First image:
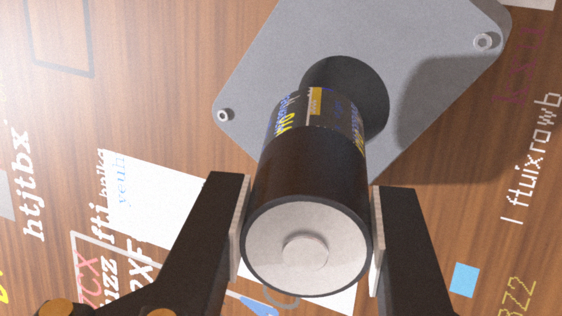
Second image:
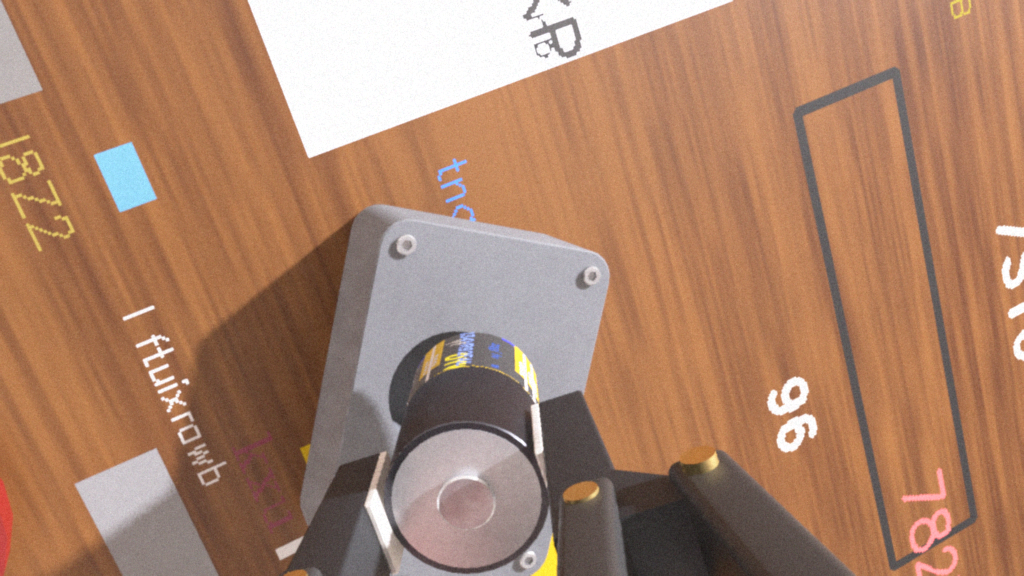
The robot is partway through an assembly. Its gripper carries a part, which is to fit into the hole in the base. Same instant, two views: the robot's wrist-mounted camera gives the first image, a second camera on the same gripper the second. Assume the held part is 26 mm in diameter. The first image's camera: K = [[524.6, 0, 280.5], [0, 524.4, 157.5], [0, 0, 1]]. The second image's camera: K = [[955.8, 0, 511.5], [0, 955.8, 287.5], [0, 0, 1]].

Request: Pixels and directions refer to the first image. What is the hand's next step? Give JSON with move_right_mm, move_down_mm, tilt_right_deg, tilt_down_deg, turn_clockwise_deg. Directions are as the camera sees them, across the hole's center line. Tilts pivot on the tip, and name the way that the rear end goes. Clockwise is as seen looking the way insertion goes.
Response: {"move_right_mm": 2.5, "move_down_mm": -3.9, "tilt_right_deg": -20, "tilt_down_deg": -7, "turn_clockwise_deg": 0}
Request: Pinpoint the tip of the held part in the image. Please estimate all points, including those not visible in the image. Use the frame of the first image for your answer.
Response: [315, 130]
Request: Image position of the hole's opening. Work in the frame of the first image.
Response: [341, 103]
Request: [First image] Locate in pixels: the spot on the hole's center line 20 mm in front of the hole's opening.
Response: [316, 125]
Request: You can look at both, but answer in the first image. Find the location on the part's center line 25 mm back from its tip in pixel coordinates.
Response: [311, 180]
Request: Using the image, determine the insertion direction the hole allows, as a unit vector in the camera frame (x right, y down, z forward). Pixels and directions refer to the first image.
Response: [0.43, -0.37, 0.83]
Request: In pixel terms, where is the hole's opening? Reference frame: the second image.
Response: [451, 393]
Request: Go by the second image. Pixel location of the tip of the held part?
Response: [475, 392]
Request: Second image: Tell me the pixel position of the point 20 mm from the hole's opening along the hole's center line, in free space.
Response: [481, 422]
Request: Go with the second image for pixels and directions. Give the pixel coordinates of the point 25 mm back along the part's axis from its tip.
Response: [471, 438]
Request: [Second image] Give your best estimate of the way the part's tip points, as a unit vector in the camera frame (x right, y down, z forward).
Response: [-0.01, -0.23, 0.97]
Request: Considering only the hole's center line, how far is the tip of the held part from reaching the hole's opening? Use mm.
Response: 14.0 mm
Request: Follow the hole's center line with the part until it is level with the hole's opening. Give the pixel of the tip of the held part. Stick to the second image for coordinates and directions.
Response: [454, 373]
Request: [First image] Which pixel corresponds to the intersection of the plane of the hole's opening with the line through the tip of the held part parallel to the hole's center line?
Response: [333, 115]
